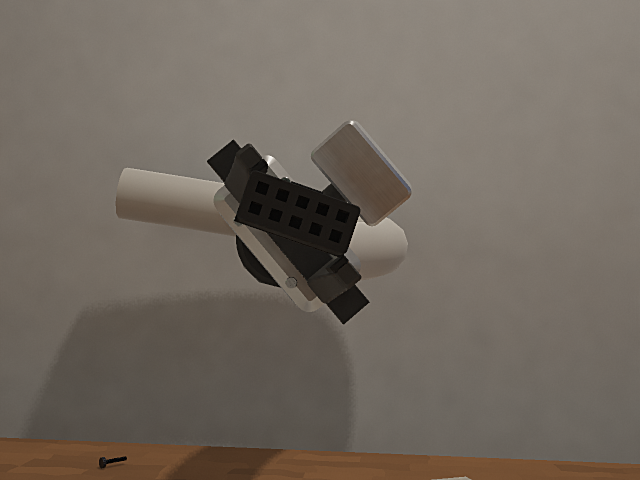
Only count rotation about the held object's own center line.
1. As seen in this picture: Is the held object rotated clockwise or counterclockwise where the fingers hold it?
Counterclockwise
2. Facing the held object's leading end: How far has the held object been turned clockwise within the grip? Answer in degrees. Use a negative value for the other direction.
-31.1
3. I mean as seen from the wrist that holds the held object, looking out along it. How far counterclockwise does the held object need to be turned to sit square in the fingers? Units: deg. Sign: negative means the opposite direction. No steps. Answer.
31.1
